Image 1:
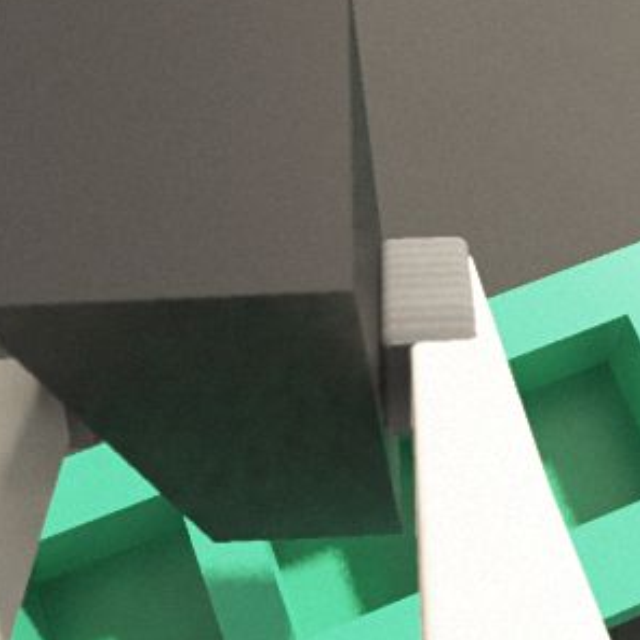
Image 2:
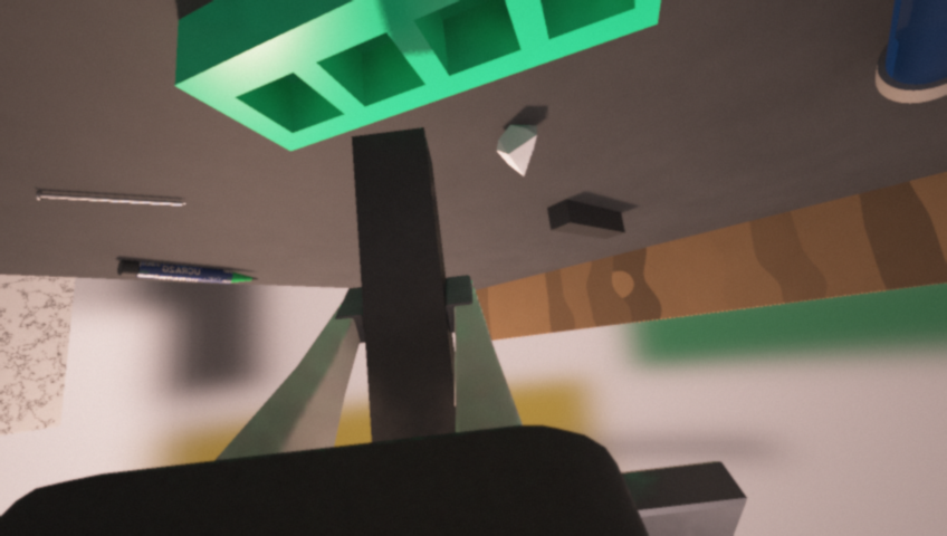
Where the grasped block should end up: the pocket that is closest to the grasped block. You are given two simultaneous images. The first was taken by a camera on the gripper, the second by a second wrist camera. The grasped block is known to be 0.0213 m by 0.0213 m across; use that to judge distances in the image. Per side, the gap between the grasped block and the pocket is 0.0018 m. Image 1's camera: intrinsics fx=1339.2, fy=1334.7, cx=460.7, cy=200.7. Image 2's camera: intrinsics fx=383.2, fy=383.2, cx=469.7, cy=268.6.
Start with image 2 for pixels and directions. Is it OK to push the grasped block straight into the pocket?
Not yet. Roll the grasped block 19 degrees counterclockwise, as seen from its tail end. Move the grasped block 0.005 m left and 0.002 m toward the camera. Then push it straight in.
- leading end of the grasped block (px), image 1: (307, 445)
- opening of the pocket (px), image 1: (355, 515)
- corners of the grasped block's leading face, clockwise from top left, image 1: (217, 361), (396, 353), (401, 534), (213, 543)
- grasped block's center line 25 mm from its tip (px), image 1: (283, 392)
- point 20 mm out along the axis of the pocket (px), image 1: (348, 482)
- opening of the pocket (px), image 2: (374, 74)
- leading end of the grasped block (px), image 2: (395, 151)
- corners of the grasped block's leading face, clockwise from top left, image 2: (351, 136), (423, 127), (432, 163), (371, 171)
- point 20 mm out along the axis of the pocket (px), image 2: (378, 129)
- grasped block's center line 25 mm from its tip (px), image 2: (402, 224)
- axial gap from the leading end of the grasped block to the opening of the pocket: 0.026 m
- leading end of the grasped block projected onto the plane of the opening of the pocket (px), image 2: (389, 79)
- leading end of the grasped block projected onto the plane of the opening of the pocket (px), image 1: (322, 493)
